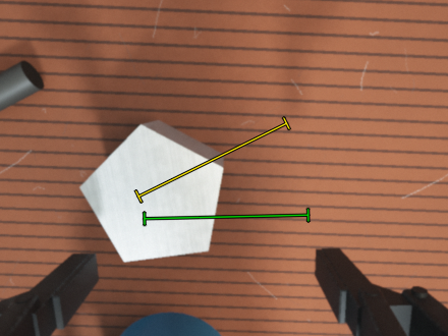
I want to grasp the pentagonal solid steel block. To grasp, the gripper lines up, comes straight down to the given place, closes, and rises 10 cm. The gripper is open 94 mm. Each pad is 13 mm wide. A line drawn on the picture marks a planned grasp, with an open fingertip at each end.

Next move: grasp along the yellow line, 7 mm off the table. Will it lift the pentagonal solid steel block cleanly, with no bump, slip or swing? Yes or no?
No
